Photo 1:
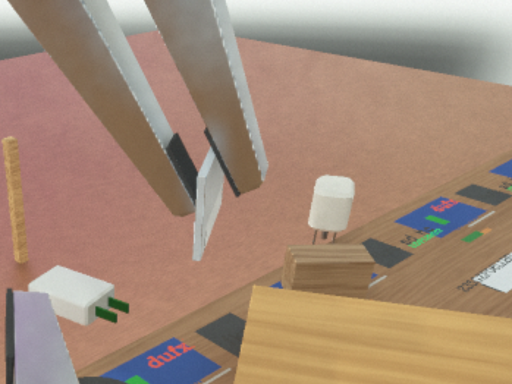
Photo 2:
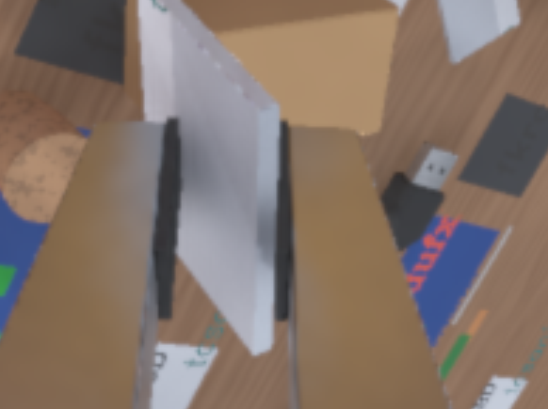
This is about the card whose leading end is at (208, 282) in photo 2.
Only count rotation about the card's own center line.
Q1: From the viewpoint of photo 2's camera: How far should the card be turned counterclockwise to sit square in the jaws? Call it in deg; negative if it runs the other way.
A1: -30
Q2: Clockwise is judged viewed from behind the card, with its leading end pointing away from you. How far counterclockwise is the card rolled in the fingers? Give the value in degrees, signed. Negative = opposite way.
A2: 30
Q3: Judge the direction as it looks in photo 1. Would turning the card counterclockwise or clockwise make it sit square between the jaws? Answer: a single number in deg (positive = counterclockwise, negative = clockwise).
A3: 30
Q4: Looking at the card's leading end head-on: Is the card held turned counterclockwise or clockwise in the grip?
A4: Clockwise
